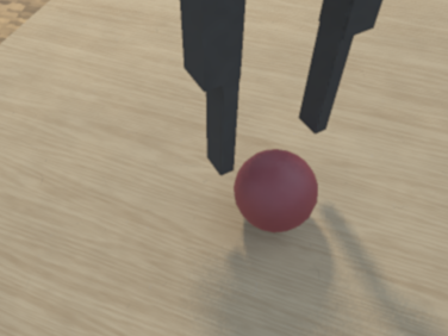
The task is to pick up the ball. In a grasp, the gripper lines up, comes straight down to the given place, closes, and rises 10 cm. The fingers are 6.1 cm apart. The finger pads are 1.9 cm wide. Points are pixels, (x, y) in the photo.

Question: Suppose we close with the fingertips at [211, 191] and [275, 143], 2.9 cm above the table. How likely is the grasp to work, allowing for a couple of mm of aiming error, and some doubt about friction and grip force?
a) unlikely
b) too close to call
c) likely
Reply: b
